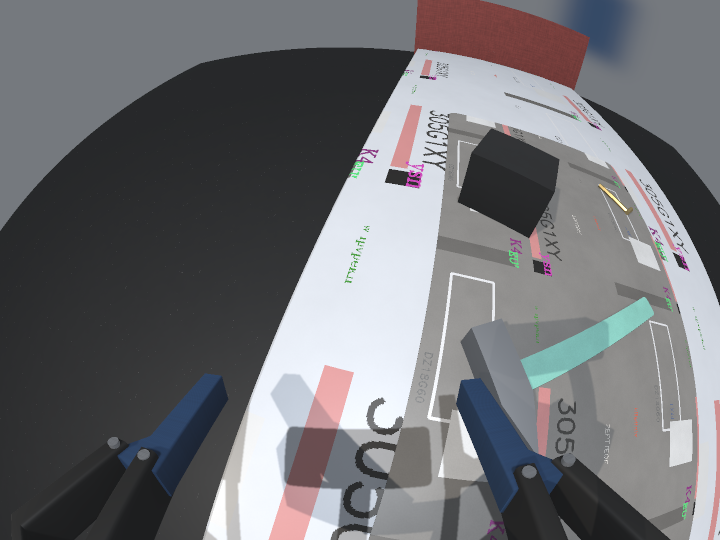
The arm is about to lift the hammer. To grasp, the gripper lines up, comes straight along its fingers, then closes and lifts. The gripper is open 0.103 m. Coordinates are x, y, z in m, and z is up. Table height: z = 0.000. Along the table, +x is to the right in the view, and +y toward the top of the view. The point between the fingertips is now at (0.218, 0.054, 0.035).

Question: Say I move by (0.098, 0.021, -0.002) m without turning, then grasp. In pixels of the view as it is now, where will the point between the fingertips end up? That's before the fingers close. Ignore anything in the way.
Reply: (533, 341)

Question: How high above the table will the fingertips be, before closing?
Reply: 0.033 m

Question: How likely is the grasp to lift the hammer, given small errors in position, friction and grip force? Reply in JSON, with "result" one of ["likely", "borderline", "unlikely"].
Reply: {"result": "unlikely"}

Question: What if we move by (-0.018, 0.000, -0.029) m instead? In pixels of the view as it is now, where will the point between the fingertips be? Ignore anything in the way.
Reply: (308, 406)
